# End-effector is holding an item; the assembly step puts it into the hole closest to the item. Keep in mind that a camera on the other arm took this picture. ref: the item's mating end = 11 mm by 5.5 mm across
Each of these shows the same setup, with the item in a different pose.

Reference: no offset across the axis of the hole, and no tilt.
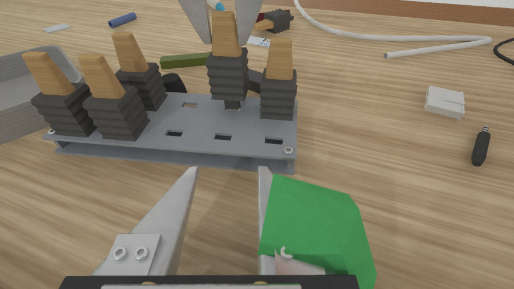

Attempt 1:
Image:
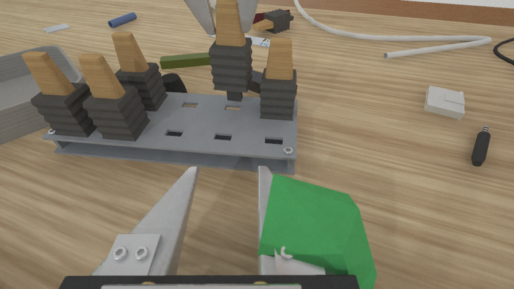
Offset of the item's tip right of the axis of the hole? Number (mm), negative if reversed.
2.5
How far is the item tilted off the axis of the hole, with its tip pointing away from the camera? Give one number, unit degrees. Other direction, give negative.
0.3
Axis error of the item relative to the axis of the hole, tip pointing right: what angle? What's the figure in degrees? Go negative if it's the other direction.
-0.8

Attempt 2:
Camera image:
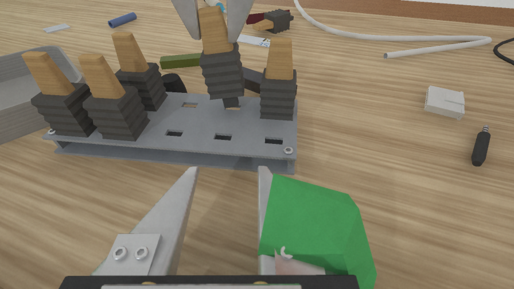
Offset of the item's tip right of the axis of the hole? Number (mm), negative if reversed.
-0.4
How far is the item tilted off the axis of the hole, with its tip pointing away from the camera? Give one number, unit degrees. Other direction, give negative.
-1.5
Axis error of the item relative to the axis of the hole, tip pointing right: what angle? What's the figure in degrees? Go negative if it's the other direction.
6.2

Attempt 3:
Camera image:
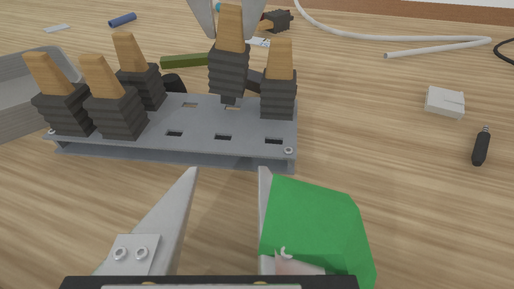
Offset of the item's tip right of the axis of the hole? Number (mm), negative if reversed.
-3.2
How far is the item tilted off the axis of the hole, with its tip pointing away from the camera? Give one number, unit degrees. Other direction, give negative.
2.9
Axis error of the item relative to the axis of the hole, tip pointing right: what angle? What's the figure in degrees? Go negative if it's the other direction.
-7.1

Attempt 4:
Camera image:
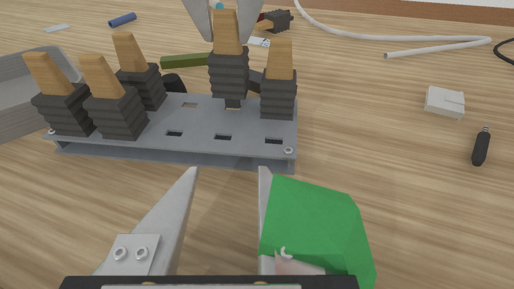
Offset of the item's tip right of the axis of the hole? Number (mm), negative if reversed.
0.4
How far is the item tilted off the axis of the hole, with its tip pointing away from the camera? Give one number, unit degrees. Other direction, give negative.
-0.1
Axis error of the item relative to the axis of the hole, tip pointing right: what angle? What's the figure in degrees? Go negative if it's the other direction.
-0.5

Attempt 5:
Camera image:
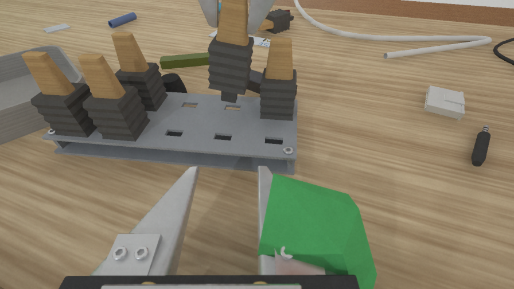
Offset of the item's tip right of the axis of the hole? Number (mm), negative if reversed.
-2.2
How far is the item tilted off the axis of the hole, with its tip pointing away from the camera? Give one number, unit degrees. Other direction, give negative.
2.1
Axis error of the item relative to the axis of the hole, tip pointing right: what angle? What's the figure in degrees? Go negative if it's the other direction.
-8.1

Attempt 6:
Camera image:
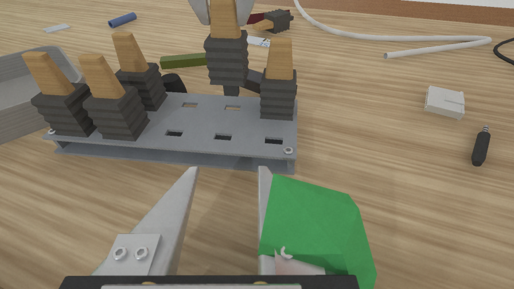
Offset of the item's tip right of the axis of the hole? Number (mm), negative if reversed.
0.5
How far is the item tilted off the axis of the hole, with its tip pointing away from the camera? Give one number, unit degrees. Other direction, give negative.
0.0
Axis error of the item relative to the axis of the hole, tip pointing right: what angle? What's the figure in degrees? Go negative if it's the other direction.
0.0

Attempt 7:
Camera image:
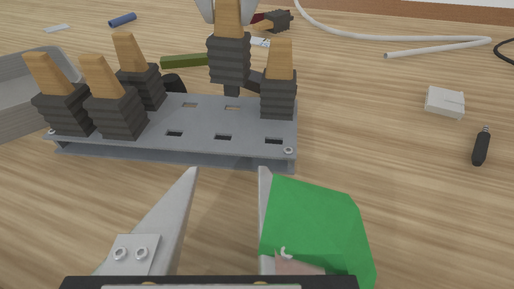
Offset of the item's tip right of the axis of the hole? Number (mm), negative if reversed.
0.5
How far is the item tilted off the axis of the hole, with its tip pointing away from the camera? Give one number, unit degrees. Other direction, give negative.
-3.2
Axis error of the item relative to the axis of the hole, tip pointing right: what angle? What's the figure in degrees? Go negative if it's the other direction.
-2.5
